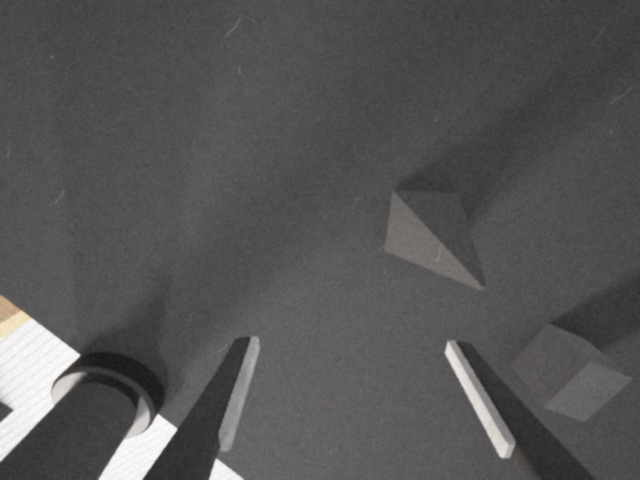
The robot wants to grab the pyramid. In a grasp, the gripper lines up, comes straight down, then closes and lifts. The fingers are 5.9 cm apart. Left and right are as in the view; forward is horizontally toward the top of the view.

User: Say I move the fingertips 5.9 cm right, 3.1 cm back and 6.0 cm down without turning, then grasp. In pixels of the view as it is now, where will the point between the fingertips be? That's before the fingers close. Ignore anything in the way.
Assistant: (448, 312)

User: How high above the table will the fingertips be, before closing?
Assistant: 6.4 cm

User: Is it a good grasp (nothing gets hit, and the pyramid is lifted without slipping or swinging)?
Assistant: No
